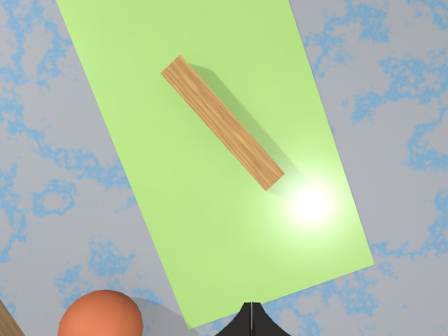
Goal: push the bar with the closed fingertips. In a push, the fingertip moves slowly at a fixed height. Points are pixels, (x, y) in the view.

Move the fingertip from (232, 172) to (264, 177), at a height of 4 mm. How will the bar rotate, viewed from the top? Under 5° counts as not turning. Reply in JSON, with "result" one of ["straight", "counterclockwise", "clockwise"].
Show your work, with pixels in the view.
In the view, it goes mostly right.
The center of mass is at (224, 125).
The push's line passes below the center of mass.
Pushing right, below the center of mass, turns it counterclockwise.
Answer: {"result": "counterclockwise"}
